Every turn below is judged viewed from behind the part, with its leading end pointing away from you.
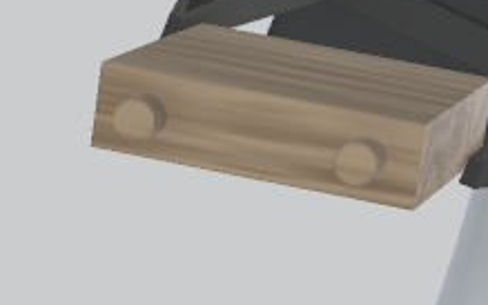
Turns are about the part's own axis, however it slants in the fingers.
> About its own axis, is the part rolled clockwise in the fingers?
Yes

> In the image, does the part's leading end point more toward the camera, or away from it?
Toward
